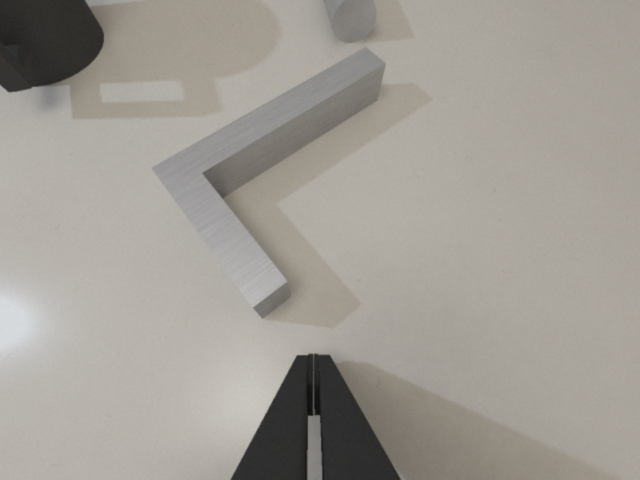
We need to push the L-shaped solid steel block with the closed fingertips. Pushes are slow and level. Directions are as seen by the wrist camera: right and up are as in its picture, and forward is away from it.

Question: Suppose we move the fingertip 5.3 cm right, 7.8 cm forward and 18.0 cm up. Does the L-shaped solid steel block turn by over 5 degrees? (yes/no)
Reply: no
